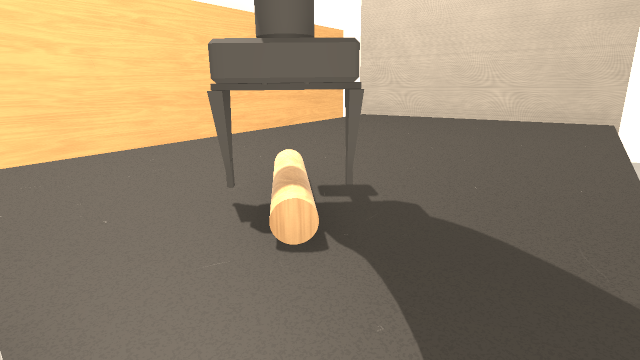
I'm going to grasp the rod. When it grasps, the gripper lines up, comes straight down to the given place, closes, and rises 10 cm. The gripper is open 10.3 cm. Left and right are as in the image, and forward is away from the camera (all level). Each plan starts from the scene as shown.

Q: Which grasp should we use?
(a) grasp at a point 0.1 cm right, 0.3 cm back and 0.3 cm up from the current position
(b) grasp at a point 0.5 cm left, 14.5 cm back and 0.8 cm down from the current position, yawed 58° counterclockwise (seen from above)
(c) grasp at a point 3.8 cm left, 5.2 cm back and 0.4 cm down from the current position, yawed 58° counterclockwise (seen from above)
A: (a)

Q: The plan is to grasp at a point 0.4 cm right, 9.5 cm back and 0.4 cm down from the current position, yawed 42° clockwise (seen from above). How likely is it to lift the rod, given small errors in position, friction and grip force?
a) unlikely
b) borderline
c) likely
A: a

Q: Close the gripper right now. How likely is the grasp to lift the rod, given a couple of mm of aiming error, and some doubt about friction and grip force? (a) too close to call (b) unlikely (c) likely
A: c

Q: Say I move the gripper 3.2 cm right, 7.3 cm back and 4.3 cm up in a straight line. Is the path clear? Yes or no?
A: Yes

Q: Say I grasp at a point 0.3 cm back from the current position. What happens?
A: It's held firmly, and lifts cleanly.

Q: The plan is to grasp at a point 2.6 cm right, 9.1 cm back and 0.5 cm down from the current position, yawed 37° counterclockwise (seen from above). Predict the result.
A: It slips out as the fingers close.
